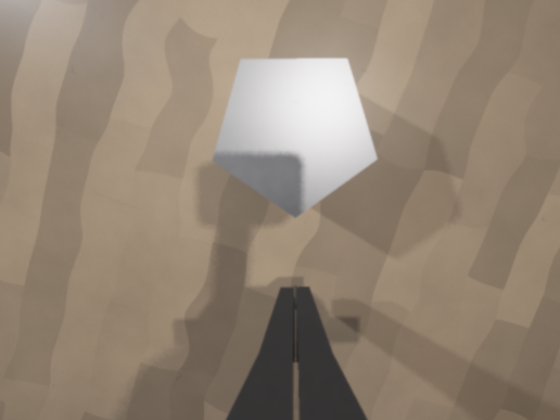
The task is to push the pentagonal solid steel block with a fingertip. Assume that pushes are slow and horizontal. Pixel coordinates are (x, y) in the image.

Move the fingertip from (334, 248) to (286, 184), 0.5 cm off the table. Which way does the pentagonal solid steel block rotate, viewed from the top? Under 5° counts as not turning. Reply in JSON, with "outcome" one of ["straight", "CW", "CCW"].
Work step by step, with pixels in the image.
In the image, it goes mostly up.
The center of mass is at (294, 133).
The push's line passes left of the center of mass.
Pushing up, left of the center of mass, turns it clockwise.
Answer: {"outcome": "CW"}
